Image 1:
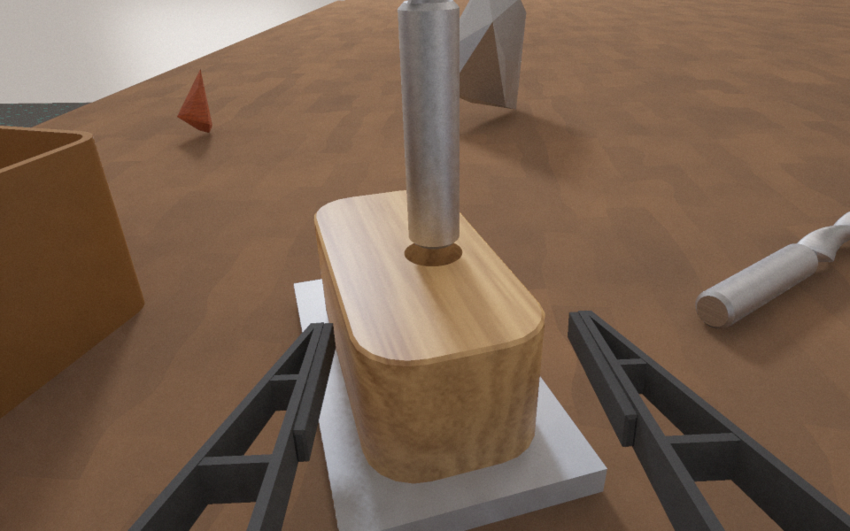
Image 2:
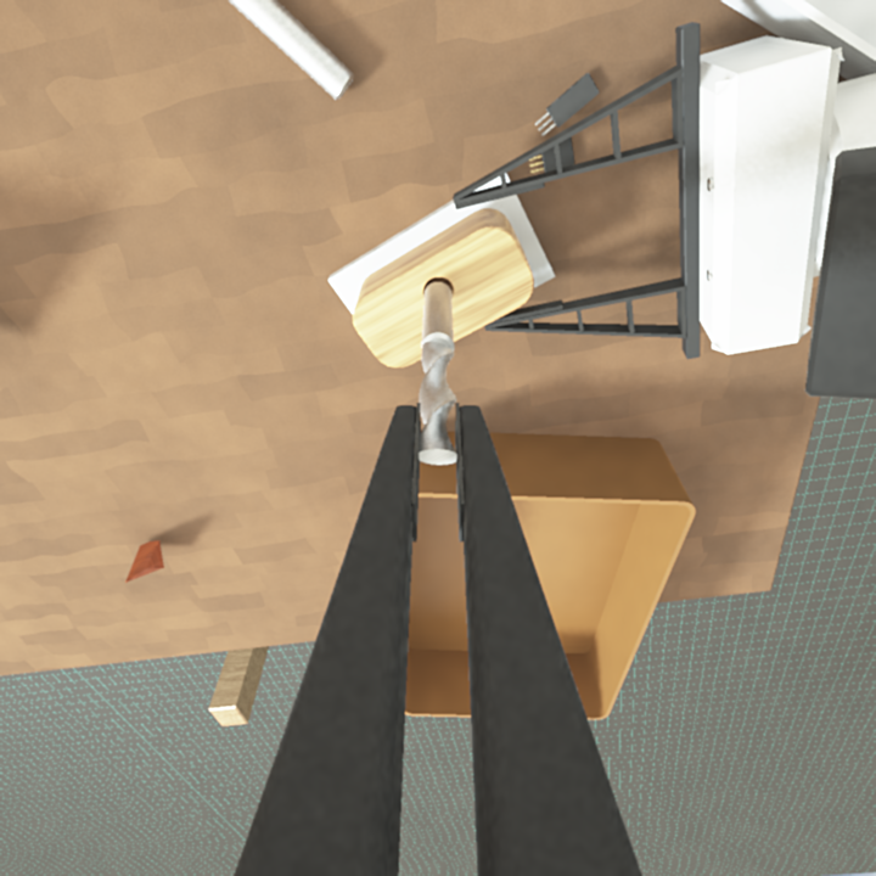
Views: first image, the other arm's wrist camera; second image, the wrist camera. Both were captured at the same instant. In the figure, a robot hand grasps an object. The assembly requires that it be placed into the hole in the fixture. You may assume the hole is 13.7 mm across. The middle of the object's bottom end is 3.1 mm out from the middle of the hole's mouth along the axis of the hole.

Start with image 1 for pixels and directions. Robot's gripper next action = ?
It's lined up and straight, so push it straight in.
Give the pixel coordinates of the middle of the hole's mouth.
(433, 252)
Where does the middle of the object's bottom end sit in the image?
(434, 239)
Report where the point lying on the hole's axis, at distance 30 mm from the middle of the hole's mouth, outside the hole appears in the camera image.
(430, 124)
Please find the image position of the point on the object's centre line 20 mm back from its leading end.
(432, 156)
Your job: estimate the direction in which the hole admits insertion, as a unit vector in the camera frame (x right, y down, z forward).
[0.03, 0.87, 0.48]
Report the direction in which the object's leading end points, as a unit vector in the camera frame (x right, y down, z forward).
[0.03, 0.87, 0.48]
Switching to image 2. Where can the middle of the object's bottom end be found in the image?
(437, 294)
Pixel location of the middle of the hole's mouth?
(438, 291)
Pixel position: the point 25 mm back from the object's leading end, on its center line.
(437, 319)
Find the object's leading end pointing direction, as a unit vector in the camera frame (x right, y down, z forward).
[0.00, -0.59, 0.80]
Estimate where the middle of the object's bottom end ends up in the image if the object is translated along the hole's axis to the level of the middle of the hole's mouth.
(437, 291)
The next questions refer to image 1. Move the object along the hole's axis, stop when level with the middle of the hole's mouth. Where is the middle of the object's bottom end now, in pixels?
(434, 251)
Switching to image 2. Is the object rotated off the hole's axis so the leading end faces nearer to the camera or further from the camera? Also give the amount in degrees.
0.2° nearer
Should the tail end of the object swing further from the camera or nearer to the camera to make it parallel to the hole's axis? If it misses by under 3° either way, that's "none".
none
